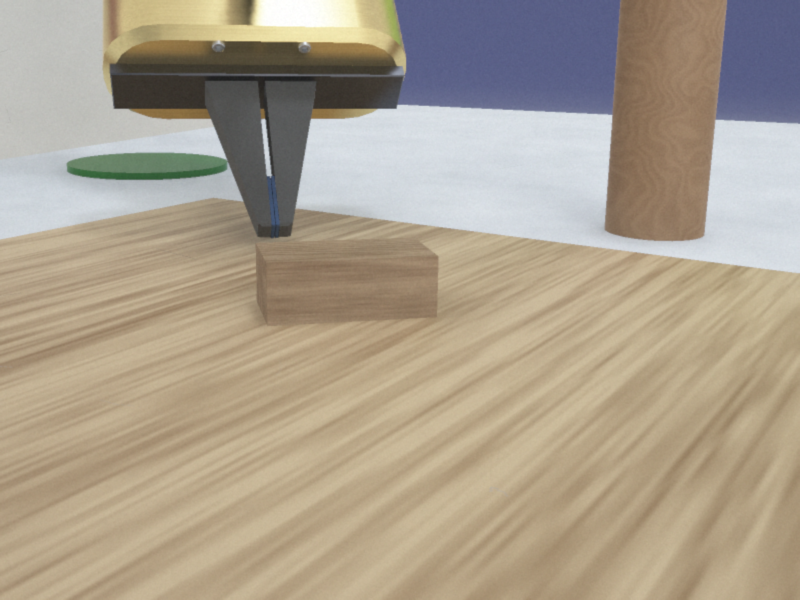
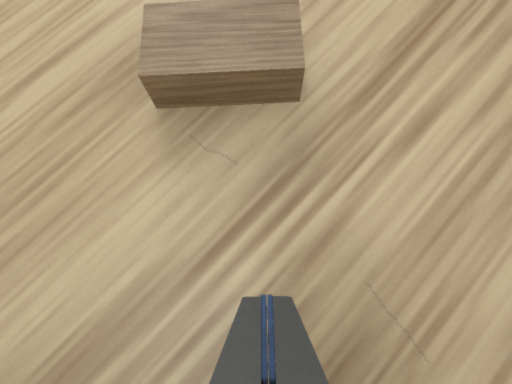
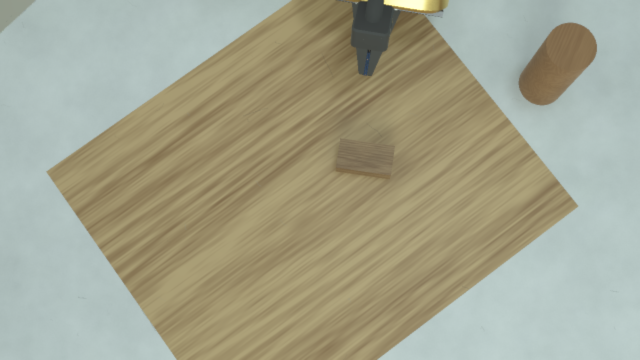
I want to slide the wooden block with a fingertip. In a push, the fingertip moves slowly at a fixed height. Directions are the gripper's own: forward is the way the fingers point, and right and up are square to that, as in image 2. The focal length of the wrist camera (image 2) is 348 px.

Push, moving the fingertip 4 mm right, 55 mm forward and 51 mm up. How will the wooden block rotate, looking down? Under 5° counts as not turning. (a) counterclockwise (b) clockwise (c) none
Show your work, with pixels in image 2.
The push goes from (267, 305) to (275, 71).
In image 2, it goes mostly up.
The center of mass is at (224, 54).
The push's line passes right of the center of mass.
Pushing up, right of the center of mass, turns it counterclockwise.
Answer: a

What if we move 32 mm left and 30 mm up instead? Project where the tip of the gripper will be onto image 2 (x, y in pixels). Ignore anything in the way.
(123, 212)

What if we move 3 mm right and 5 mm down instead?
(277, 318)
